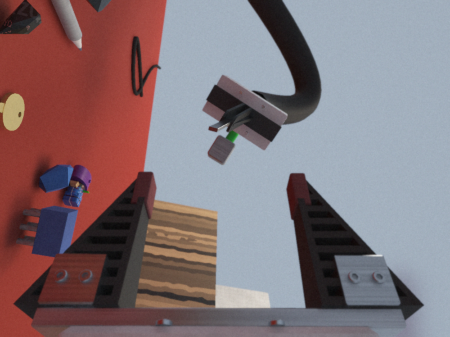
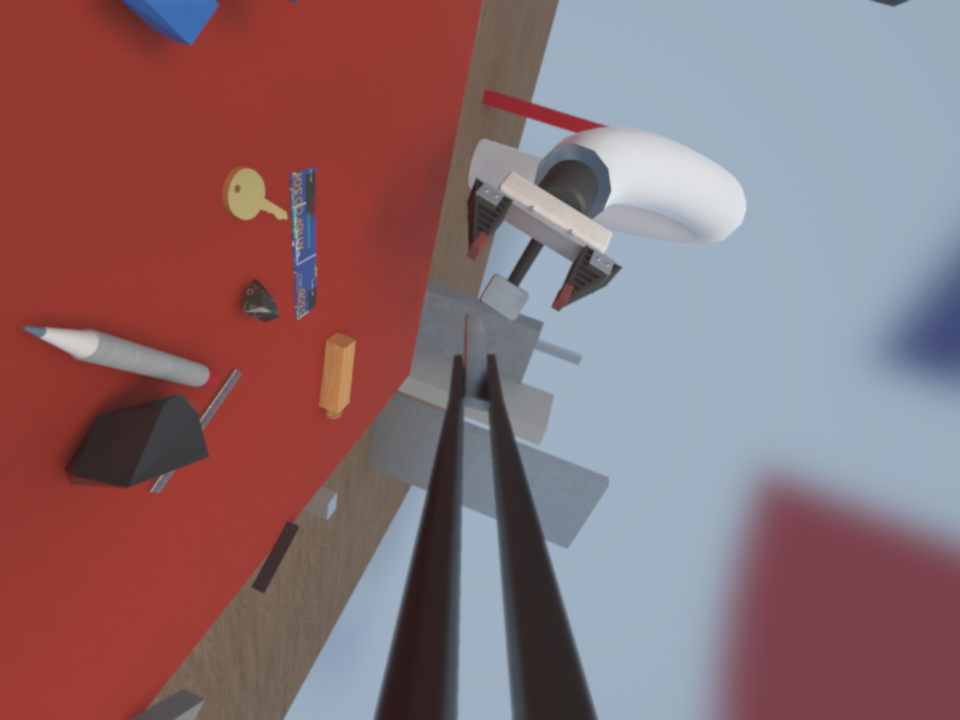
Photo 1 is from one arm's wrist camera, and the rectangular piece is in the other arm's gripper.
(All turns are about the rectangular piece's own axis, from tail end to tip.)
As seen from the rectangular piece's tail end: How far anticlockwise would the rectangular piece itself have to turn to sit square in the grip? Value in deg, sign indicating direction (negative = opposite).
18
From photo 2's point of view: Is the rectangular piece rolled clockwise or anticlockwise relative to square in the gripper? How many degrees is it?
Clockwise, 18°
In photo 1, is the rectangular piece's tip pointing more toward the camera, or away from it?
Toward
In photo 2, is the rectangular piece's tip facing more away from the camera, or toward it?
Away
